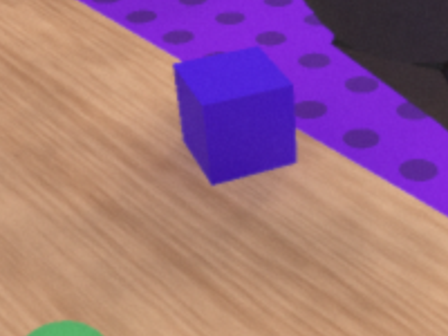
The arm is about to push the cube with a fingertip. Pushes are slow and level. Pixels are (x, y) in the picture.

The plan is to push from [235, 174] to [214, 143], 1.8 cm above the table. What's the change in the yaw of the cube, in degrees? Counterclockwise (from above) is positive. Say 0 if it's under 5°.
-15
